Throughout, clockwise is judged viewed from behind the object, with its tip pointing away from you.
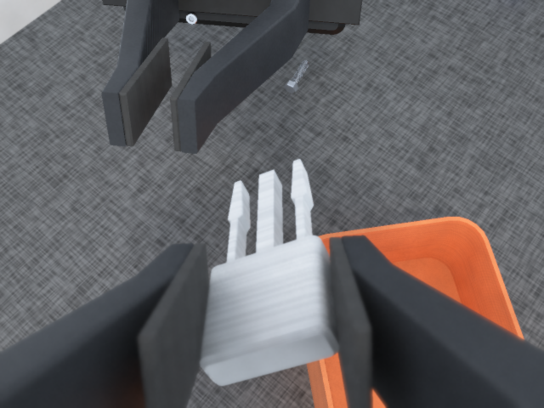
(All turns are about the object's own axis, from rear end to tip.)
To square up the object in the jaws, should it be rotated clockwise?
Yes
